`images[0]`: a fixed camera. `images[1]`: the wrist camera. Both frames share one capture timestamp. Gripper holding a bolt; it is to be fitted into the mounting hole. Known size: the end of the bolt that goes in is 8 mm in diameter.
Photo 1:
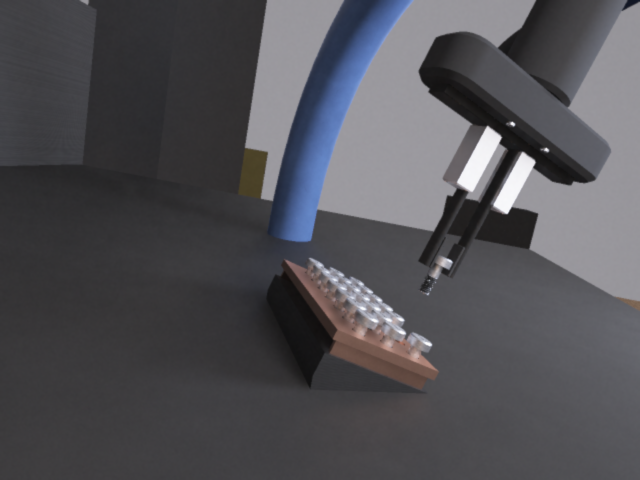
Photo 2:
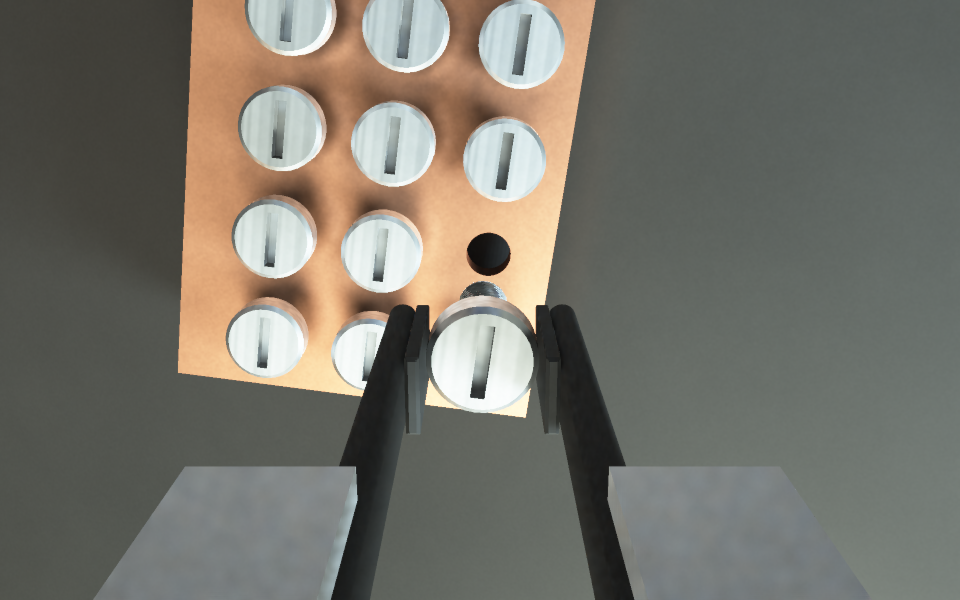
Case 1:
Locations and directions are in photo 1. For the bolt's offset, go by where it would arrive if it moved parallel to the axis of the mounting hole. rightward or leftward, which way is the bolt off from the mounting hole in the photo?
leftward
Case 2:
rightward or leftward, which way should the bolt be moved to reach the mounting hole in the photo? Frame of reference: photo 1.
rightward
